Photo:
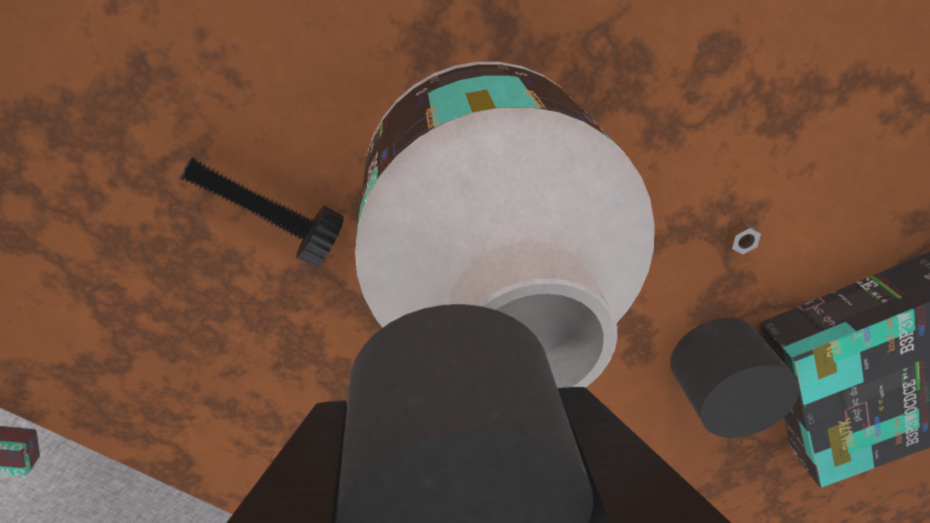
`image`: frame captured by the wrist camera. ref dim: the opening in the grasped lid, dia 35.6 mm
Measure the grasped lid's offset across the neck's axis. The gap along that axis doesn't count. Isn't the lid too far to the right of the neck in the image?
No
